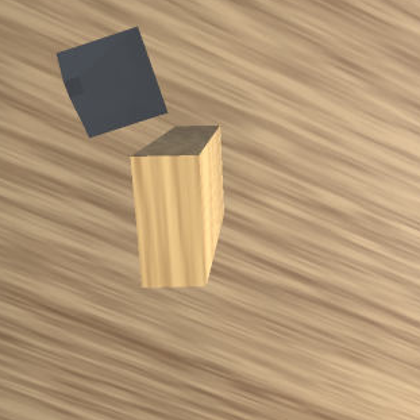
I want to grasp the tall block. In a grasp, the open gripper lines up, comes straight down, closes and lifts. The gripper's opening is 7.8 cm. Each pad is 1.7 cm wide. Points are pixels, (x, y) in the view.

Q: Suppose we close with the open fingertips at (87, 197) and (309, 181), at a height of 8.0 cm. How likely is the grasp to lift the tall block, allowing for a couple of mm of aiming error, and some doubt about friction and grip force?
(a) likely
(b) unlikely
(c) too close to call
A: a
